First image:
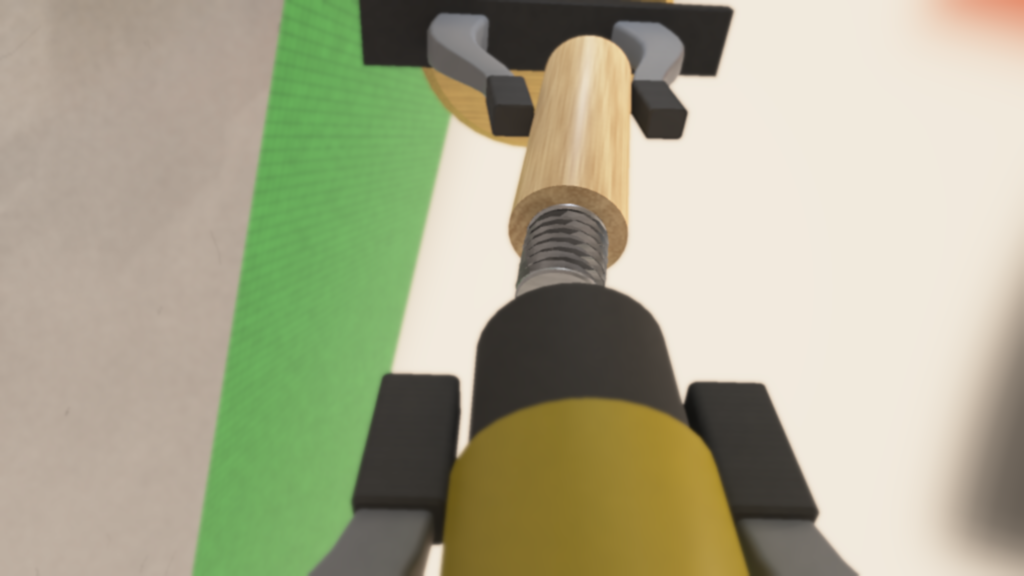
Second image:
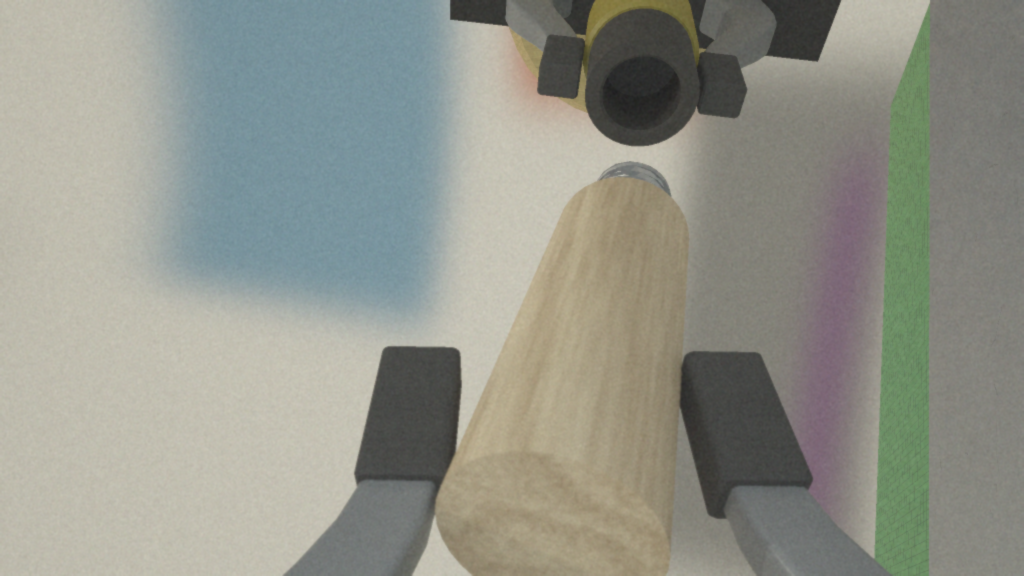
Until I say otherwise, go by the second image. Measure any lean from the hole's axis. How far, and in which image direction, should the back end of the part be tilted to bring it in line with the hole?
5° to the right
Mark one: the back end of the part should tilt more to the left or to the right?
right
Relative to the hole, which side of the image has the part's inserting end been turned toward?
Right
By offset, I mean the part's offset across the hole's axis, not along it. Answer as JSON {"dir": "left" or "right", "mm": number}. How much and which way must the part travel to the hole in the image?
{"dir": "right", "mm": 2.3}
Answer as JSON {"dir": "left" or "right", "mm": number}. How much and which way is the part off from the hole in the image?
{"dir": "left", "mm": 2.3}
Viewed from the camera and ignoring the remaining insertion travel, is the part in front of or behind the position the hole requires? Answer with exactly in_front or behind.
behind
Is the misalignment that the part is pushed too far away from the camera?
Yes
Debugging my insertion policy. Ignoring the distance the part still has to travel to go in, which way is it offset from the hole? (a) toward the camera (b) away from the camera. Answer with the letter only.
b
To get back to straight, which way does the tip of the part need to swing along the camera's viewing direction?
Toward the camera
